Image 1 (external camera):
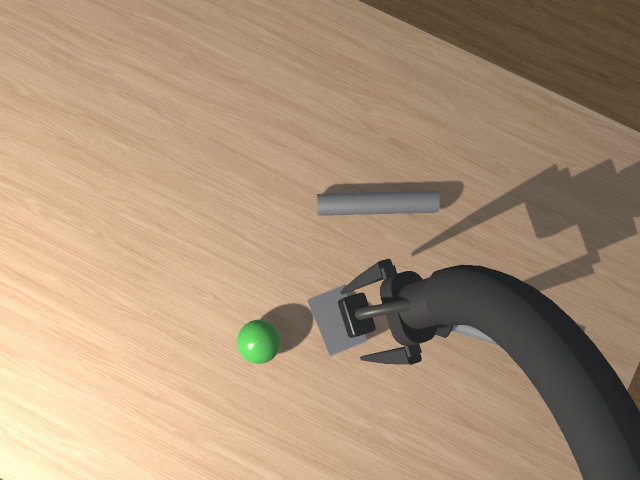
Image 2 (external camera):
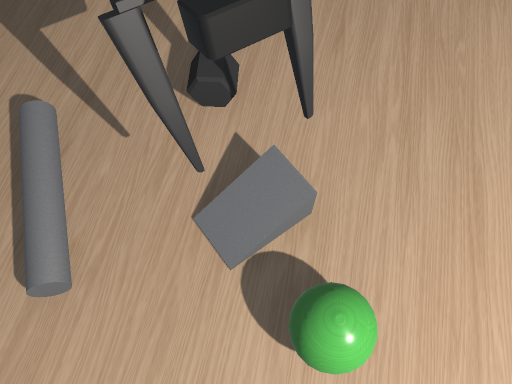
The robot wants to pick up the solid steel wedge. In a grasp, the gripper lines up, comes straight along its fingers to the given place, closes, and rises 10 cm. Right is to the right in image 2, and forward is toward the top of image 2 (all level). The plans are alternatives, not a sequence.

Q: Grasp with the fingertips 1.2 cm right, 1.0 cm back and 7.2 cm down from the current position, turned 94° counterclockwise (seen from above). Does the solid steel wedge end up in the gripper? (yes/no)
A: yes

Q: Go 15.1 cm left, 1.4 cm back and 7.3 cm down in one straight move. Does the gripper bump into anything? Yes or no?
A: Yes
